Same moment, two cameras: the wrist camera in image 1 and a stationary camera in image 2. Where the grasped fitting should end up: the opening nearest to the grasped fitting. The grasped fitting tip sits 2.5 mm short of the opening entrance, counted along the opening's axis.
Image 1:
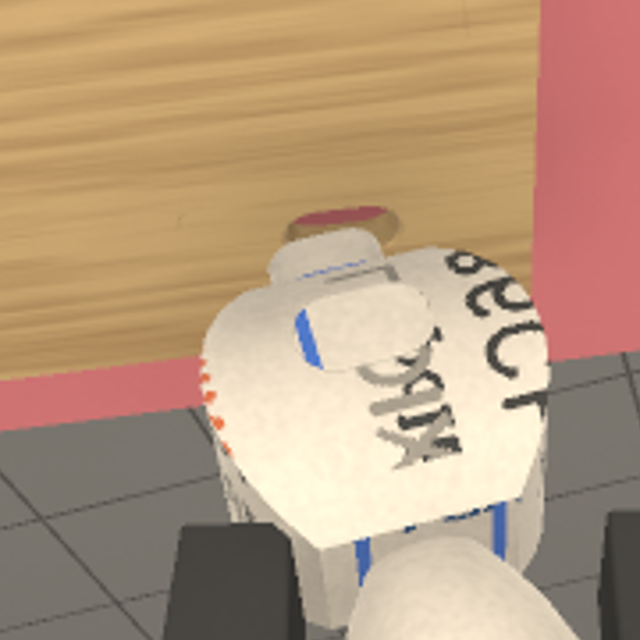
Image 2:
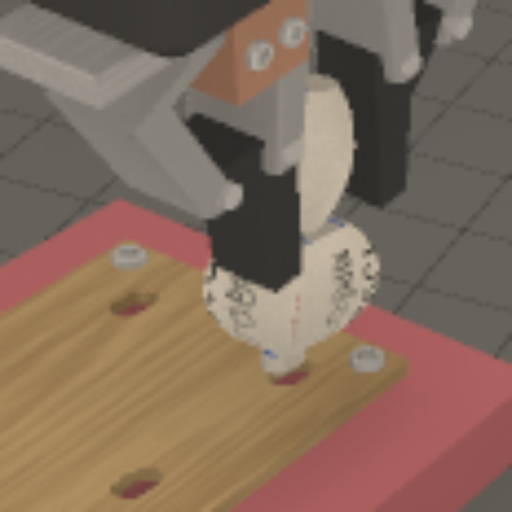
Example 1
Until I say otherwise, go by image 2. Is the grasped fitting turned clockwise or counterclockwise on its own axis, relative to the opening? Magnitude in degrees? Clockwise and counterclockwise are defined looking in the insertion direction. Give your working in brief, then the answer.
Across its tip, its midline runs from [270, 358] to [293, 368]
Matched to the opening, that would run from [270, 358] to [293, 368]
So it's rolled about 0°
=> 0 degrees
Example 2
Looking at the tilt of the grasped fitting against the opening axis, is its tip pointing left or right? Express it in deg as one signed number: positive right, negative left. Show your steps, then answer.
Tip at [282, 363]
50 mm back along its center line: [311, 119]
If it were straight, that would be at [288, 135]
The difference has a component of 23.4 px right
At about 6.07 px/mm, that's 23.4 / 6.07 = 3.9 mm
Its tail end leans asin(3.9 / 50) = 4° that way, so its tip points left
=> -4
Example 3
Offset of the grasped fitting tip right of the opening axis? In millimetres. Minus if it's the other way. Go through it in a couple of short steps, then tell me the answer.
Tip at [282, 363], opening at [291, 371]
Gap along the axis ≈ 2.5 mm
Pushed straight in, it lands at [282, 374]
Its miss has a component of 9.9 px left
Scale that way ≈ 5.77 px/mm
Offset = 9.9 / 5.77 = 1.7 mm
=> -1.7
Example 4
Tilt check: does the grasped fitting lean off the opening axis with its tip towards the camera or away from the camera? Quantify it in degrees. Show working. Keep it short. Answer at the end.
If it were straight, the grasped fitting would be seen about 53° from end-on
It's seen about 60° from end-on
Its tail end leans 60 - 53 = 7° away from the camera, so its tip points towards the camera
=> 7 degrees towards
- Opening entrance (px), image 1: [343, 233]
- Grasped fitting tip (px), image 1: [323, 255]
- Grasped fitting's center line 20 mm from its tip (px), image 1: [389, 460]
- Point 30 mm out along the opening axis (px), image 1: [387, 563]
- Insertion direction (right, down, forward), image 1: [-0.14, -0.80, 0.58]
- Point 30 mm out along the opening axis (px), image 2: [295, 238]
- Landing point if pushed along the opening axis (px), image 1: [319, 230]
